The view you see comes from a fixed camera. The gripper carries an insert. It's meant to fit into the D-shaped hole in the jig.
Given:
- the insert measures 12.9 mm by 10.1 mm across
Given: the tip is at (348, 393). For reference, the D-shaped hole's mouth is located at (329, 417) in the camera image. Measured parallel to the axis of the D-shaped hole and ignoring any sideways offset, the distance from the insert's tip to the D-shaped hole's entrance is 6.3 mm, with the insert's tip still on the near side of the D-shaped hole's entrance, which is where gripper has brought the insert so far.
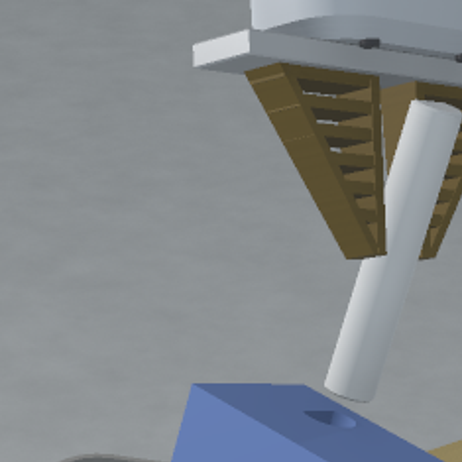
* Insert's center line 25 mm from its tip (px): (377, 298)
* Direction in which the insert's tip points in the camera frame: [-0.27, 0.91, 0.30]
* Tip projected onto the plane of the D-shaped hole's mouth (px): (341, 417)
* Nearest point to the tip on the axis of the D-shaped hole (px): (336, 393)
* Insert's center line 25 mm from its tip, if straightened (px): (376, 297)

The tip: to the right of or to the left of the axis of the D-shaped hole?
Right

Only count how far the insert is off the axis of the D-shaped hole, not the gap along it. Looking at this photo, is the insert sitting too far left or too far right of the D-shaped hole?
It's sitting too far right.

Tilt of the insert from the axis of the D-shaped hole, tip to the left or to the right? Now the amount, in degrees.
Left, 1.1°

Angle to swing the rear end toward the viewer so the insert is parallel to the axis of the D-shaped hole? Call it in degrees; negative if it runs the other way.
-1.7

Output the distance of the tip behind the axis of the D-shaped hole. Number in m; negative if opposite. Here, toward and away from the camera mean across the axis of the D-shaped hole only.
0.0032

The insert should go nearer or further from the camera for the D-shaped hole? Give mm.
Nearer, 3.2 mm.
